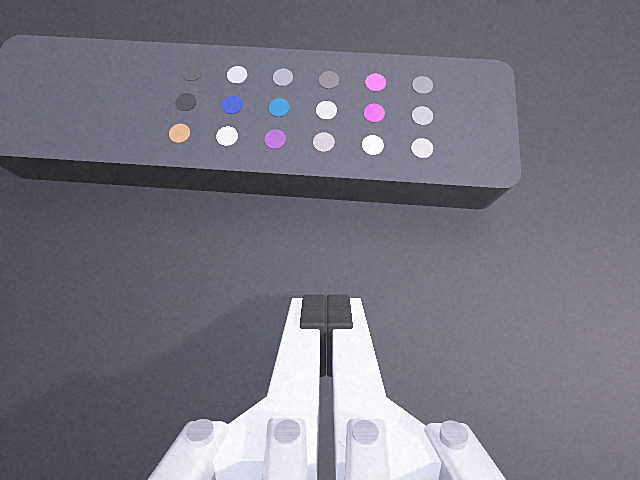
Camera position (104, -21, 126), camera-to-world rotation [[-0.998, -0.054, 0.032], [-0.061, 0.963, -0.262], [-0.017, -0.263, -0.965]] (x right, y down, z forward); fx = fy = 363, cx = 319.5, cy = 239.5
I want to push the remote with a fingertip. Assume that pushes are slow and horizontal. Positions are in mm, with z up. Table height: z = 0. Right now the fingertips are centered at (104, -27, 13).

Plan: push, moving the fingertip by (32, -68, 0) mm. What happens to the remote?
It slides along with almost no turn.

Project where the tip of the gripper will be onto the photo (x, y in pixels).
(246, 117)

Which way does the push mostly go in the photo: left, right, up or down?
up
